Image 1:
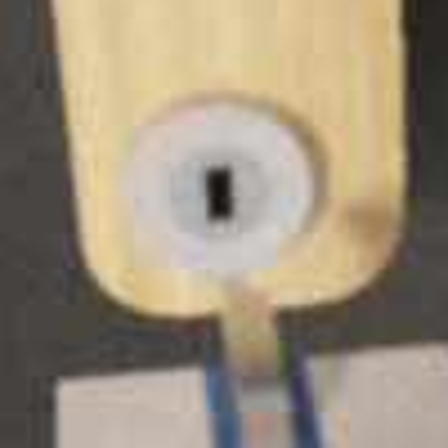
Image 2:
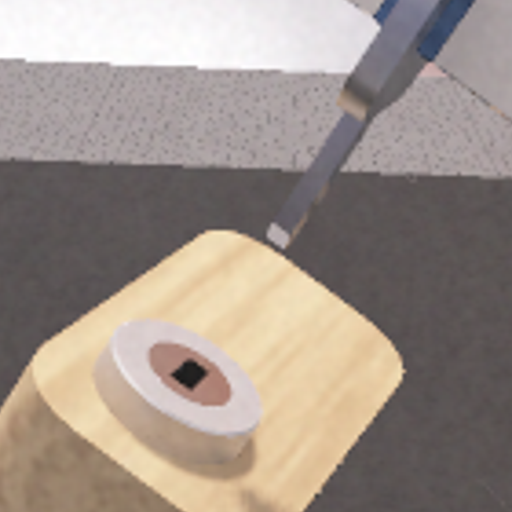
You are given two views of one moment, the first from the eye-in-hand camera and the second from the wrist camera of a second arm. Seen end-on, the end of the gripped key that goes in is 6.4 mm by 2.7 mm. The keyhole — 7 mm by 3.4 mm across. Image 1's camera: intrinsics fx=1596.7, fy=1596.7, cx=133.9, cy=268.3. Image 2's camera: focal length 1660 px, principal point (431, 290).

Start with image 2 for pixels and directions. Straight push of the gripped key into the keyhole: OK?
Yes. It's lined up and straight, so push it straight in.
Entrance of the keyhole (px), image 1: (219, 194)
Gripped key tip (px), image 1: (232, 281)
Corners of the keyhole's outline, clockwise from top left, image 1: (202, 168), (232, 165), (235, 220), (207, 223)
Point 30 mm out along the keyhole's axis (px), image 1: (240, 314)
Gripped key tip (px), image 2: (277, 241)
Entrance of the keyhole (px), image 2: (189, 374)
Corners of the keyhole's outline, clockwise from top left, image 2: (169, 375), (189, 357), (210, 372), (190, 391)
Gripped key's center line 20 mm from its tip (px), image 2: (361, 113)
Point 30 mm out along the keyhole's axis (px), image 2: (309, 195)
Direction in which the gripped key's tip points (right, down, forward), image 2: [-0.54, 0.76, 0.37]
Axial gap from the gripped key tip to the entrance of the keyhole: 22.5 mm
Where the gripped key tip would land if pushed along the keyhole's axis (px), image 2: (188, 373)
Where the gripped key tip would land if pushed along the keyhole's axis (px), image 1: (217, 194)
